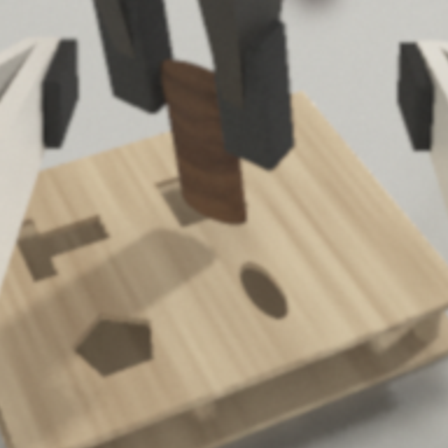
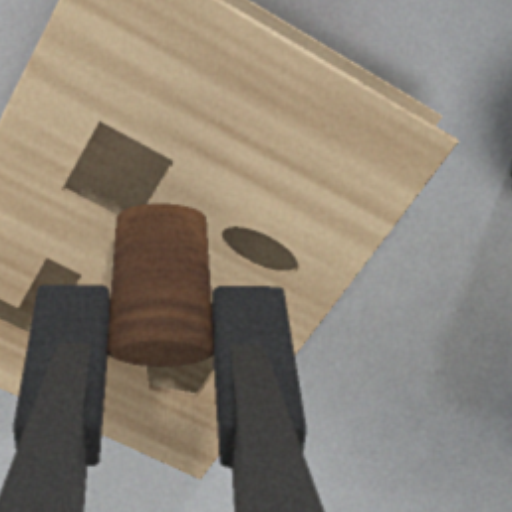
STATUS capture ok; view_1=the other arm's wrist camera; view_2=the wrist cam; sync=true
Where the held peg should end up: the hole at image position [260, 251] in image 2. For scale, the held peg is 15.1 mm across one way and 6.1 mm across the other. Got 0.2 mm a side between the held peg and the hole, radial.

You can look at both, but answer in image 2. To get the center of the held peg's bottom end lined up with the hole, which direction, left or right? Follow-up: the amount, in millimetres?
Right, 16.7 mm
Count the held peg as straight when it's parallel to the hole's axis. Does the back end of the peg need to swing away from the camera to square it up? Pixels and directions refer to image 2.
No
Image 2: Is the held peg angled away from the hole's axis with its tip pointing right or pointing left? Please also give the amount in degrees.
Left, 1°
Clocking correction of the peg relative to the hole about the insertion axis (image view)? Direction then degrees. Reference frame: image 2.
CW 29 deg
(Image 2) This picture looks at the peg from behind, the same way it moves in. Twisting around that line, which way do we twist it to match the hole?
Clockwise.
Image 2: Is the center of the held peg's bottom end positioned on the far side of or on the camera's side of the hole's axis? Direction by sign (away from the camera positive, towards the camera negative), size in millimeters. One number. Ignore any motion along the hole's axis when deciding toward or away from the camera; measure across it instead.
-9.6
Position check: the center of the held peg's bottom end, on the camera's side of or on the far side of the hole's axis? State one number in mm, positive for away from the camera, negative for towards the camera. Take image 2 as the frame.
-9.6
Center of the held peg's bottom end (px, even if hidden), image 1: (214,207)
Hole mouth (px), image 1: (263,289)
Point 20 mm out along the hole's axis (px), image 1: (262,207)
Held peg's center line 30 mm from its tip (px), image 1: (198,96)
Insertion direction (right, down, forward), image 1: [0.02, 0.82, 0.58]
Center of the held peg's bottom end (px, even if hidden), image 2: (161,216)
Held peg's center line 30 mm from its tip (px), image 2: (160,330)
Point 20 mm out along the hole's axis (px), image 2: (268,308)
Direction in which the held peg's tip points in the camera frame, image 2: [0.00, -0.61, 0.79]
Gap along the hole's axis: 4.5 mm
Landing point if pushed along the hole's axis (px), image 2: (162,205)
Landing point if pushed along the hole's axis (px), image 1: (215,225)
